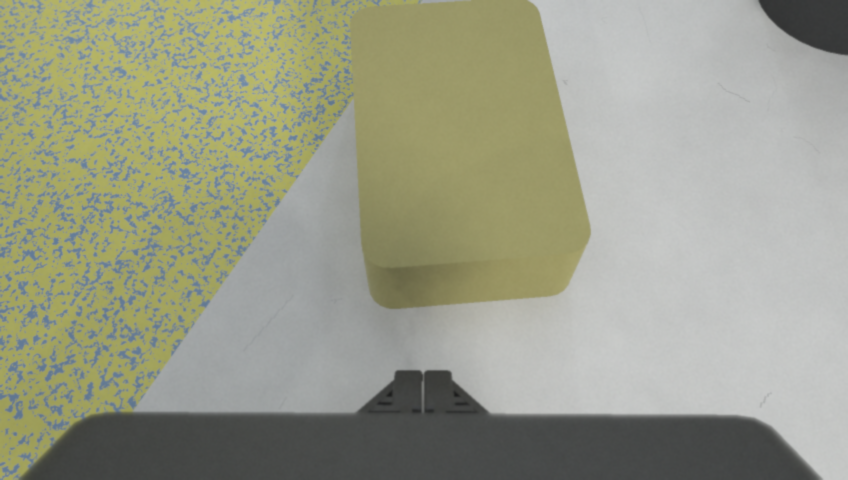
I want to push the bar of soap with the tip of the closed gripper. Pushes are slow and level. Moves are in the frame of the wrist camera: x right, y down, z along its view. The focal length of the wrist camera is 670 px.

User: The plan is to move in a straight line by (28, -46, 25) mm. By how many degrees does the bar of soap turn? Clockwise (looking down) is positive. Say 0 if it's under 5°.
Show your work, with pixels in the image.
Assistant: The push goes from (423, 386) to (528, 189).
In the image, it goes mostly up.
The center of mass is at (457, 145).
The push's line passes right of the center of mass.
Pushing up, right of the center of mass, turns it counterclockwise.
Answer: -19

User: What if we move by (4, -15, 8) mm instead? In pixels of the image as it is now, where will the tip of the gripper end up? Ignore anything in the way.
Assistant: (438, 314)

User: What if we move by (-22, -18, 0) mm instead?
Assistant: (325, 306)

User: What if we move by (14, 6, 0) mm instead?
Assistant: (485, 411)

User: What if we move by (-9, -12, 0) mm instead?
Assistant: (382, 333)
